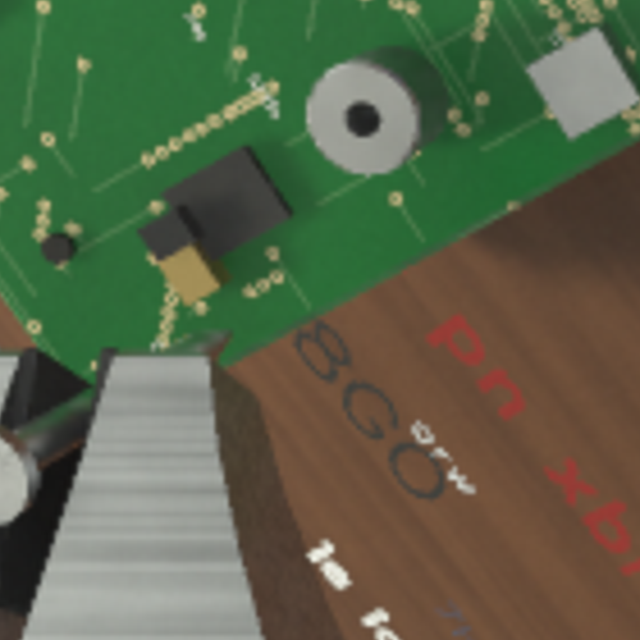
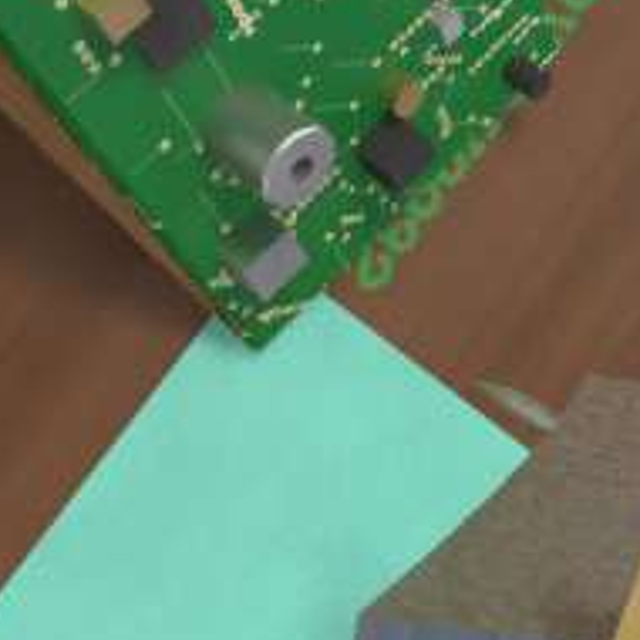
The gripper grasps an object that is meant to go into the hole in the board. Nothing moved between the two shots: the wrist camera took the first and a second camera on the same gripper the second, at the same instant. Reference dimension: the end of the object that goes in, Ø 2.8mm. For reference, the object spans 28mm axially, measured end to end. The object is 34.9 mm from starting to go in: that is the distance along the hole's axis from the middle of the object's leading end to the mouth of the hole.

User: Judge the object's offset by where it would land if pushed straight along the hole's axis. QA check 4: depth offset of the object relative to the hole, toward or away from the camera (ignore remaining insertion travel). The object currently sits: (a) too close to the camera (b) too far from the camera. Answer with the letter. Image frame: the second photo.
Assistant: a
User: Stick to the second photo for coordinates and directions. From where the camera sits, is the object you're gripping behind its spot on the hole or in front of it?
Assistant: In front
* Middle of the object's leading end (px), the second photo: [476, 382]
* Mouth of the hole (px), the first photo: [362, 119]
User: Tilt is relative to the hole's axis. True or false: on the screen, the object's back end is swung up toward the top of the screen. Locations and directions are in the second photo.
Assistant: True
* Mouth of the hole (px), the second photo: [302, 169]
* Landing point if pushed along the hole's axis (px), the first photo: [372, 219]
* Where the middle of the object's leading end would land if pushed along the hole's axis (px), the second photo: [234, 199]
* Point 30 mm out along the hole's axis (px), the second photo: [502, 315]
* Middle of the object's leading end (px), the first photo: [230, 332]
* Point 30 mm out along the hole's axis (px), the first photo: [241, 193]
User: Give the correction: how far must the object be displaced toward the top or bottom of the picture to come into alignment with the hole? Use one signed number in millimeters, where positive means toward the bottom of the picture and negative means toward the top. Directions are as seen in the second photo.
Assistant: -7 mm
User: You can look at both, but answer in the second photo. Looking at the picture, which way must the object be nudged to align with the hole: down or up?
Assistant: Up
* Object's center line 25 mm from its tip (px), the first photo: [14, 456]
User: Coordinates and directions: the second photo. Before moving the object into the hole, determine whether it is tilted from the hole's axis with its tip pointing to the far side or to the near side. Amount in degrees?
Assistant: Far side, 6°
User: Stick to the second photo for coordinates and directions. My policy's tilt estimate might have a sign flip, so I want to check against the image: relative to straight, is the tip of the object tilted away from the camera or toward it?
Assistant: The tip is tilted away from the camera.
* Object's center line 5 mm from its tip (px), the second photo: [515, 405]
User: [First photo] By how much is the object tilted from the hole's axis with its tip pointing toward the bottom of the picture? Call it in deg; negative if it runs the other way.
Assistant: 0
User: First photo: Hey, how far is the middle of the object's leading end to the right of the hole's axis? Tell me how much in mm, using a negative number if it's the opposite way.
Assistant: 0
